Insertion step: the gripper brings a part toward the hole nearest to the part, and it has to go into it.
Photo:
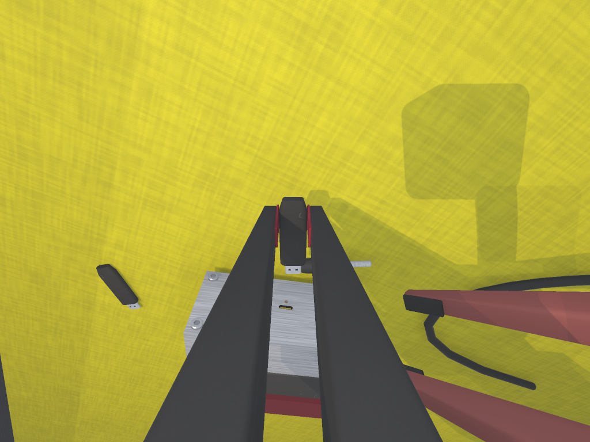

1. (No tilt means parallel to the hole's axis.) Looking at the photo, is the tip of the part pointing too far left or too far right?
It's pointing too far right.
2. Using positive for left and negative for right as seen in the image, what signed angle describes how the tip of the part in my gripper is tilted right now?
-8°
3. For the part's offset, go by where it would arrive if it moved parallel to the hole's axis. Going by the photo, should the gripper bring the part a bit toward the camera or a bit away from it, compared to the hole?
A bit away from the camera, 4.6 mm.
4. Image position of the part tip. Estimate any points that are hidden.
(293, 272)
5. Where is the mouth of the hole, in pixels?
(285, 307)
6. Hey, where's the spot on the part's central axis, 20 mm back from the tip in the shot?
(293, 243)
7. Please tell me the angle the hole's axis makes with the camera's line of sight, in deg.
39
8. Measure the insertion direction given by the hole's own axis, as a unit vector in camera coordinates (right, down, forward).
[-0.14, 0.81, 0.57]
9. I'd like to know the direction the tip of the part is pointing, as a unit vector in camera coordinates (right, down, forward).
[0.00, 0.82, 0.57]
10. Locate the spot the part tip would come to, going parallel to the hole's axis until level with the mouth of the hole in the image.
(284, 313)
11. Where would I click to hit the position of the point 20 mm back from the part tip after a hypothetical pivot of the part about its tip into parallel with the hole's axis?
(298, 243)
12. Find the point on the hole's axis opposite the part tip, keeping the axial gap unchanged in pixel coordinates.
(293, 266)
